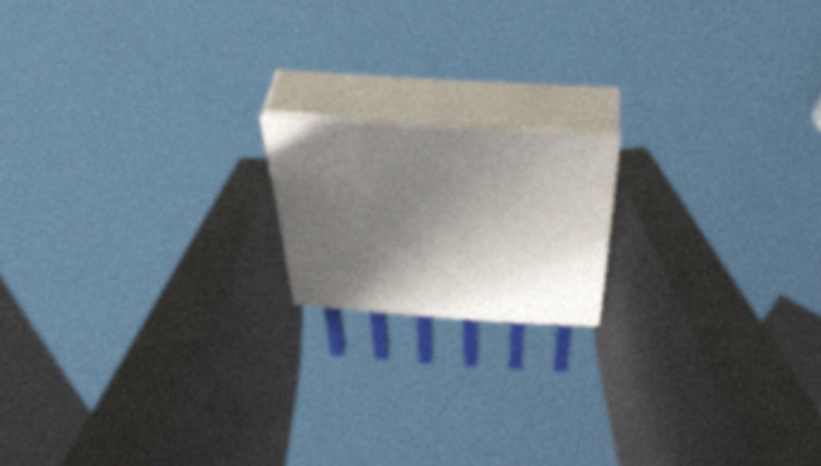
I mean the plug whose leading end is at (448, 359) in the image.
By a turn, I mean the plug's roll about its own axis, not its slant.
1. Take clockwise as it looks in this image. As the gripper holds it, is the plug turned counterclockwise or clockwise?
clockwise

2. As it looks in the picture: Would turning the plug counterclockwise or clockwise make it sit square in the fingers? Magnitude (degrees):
7° counterclockwise

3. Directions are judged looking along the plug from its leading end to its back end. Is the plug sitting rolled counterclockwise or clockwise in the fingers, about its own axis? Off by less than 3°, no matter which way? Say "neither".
counterclockwise
